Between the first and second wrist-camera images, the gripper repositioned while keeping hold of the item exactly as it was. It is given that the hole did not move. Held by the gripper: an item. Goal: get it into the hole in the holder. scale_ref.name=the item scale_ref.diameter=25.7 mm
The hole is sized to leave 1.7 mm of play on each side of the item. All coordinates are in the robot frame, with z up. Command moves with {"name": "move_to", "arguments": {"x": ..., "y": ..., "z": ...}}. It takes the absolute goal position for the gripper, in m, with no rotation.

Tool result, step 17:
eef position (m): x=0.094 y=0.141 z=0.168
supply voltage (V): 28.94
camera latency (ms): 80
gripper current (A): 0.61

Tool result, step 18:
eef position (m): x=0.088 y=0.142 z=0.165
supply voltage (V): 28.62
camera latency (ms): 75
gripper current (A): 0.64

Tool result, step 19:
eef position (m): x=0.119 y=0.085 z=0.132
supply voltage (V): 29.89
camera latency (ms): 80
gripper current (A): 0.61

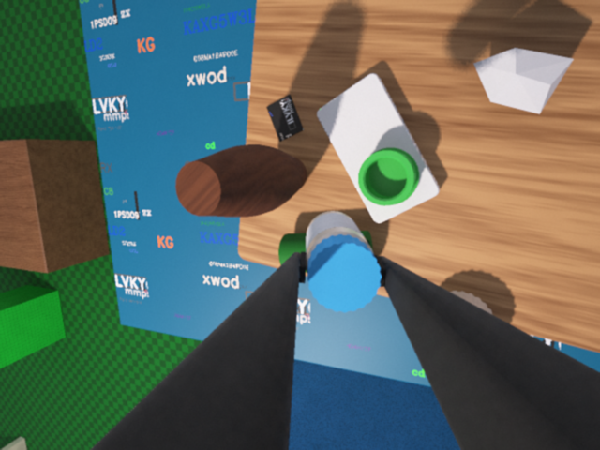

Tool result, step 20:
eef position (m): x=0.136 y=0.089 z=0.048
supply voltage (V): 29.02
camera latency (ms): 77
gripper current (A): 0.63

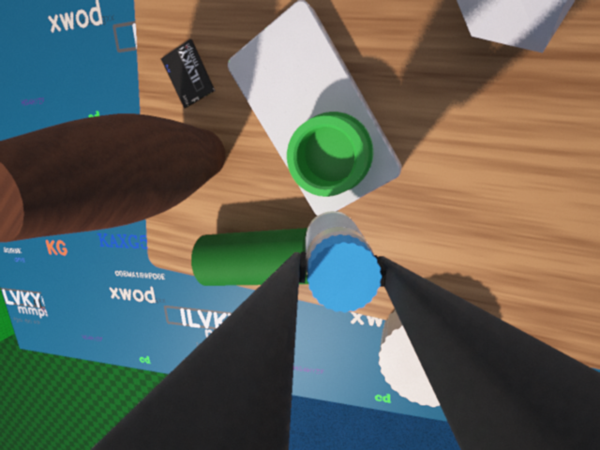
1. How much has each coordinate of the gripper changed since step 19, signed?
x=0.017 y=0.004 z=-0.084
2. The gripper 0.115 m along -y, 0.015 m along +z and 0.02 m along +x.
{"name": "move_to", "arguments": {"x": 0.156, "y": -0.026, "z": 0.063}}
